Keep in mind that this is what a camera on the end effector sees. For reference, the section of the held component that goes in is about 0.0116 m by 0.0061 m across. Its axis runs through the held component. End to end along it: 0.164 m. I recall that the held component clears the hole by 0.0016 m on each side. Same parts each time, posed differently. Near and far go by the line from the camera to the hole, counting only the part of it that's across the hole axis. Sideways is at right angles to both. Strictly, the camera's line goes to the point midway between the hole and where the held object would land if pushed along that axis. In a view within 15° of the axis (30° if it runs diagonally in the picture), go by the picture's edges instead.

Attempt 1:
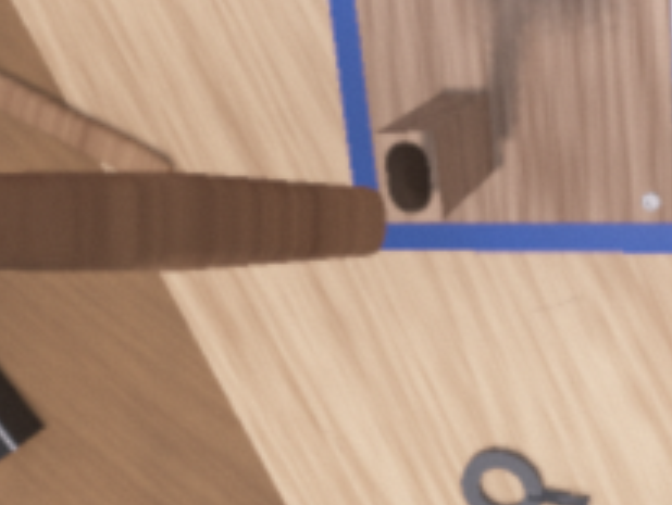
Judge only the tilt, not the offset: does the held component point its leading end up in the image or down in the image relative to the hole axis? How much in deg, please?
down, 18°

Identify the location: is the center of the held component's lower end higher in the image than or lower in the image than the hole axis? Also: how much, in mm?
higher, 0.5 mm
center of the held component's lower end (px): [376, 221]
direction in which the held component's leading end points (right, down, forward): [0.31, 0.00, 0.95]

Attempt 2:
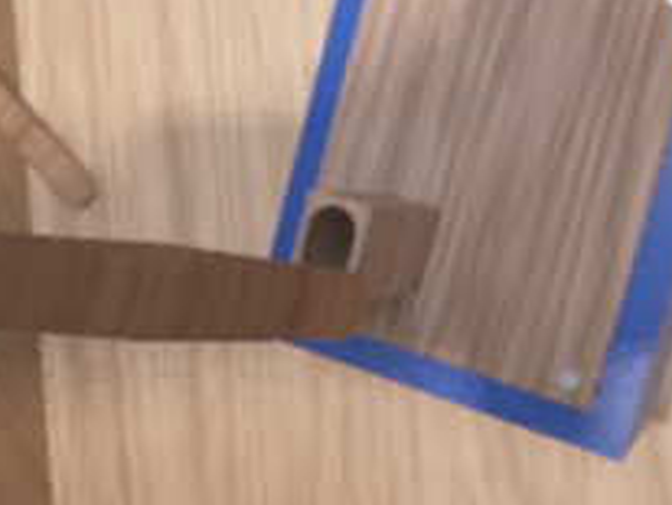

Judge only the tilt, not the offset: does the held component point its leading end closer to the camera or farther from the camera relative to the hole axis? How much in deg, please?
farther, 3°

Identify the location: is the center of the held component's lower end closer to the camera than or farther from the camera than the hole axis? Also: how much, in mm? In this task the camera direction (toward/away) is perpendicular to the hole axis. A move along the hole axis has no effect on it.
closer, 5.5 mm
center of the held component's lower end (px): [354, 306]
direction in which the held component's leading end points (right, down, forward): [0.28, 0.10, 0.95]

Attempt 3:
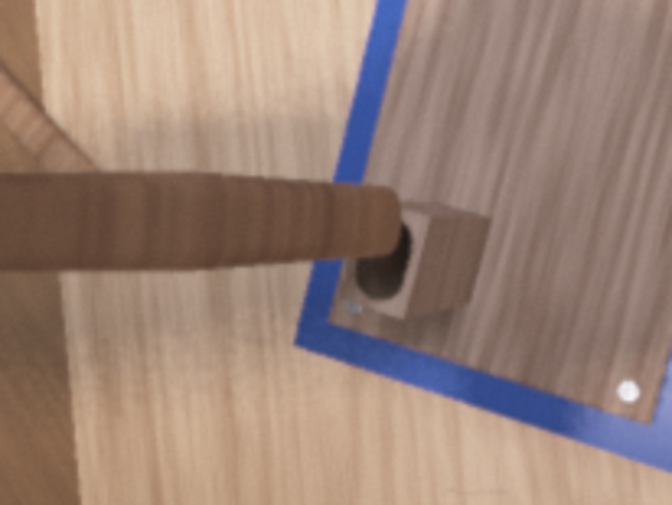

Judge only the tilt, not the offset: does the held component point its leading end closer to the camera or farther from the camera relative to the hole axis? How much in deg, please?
closer, 1°

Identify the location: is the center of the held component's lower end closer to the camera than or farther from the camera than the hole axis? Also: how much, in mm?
closer, 1.6 mm
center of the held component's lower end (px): [390, 220]
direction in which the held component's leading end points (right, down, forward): [0.34, 0.00, 0.94]

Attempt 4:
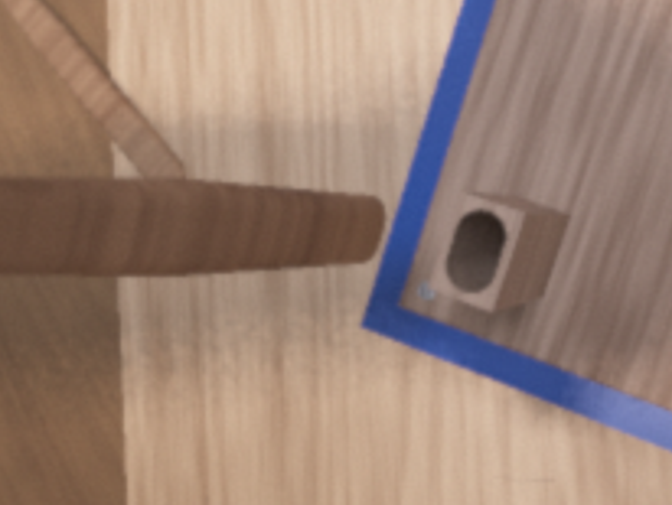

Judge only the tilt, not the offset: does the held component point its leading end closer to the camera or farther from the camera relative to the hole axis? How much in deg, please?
0°

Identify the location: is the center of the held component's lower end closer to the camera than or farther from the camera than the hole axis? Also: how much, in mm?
farther, 15.5 mm
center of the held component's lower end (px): [373, 229]
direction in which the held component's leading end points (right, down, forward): [0.31, 0.01, 0.95]

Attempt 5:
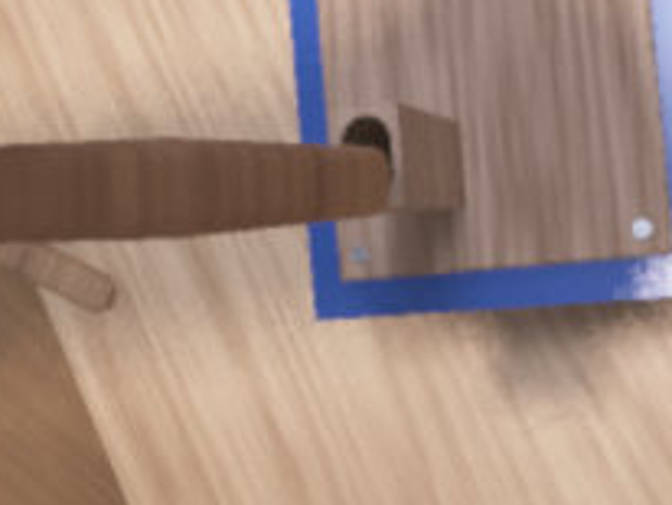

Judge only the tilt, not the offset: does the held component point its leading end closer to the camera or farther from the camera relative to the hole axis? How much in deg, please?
closer, 1°

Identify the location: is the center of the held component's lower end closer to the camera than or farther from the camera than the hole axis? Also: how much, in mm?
closer, 3.9 mm
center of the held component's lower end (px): [379, 181]
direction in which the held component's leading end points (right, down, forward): [0.32, -0.05, 0.95]

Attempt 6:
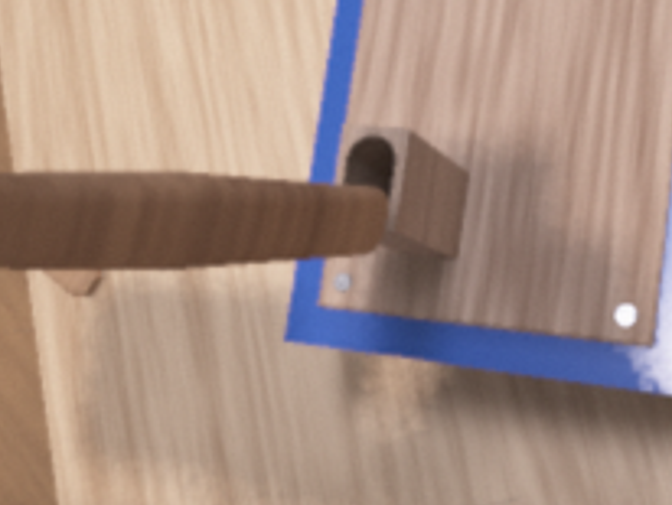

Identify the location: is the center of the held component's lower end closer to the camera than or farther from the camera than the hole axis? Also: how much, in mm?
closer, 5.4 mm
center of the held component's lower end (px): [376, 221]
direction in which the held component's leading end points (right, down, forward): [0.31, 0.00, 0.95]

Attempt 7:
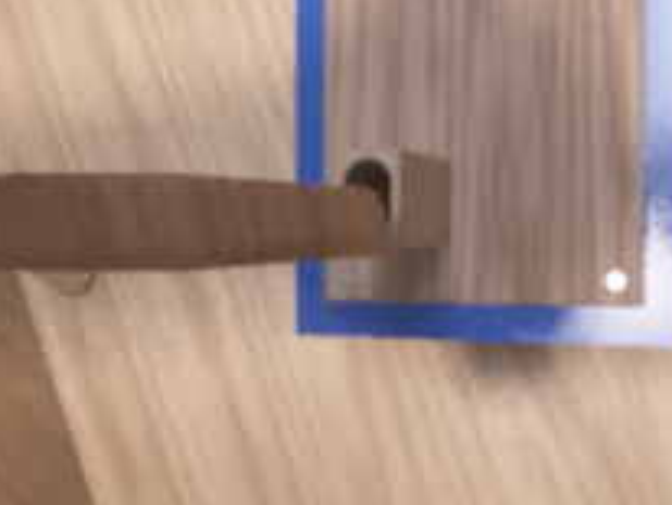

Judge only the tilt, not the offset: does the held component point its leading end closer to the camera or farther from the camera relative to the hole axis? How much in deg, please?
closer, 4°

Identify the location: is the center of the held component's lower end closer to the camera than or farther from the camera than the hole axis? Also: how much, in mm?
closer, 5.6 mm
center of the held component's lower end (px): [376, 221]
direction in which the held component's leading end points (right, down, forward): [0.31, 0.00, 0.95]

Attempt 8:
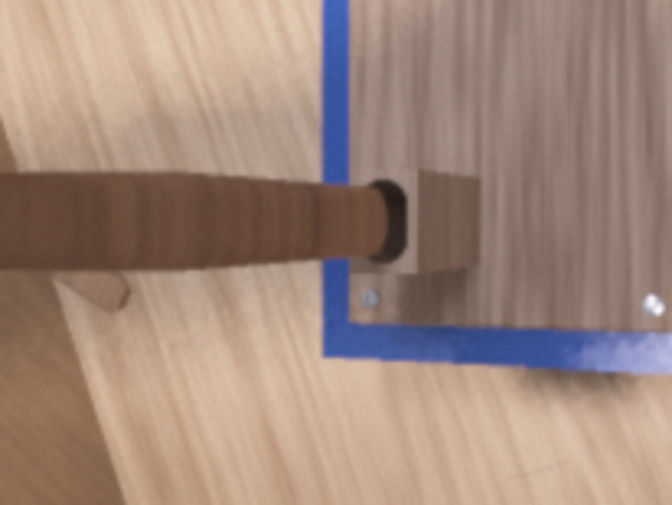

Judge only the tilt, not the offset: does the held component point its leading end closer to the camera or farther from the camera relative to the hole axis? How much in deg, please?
0°

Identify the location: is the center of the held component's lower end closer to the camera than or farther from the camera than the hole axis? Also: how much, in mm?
0.0 mm
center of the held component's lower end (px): [376, 221]
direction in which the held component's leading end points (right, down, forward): [0.31, 0.00, 0.95]
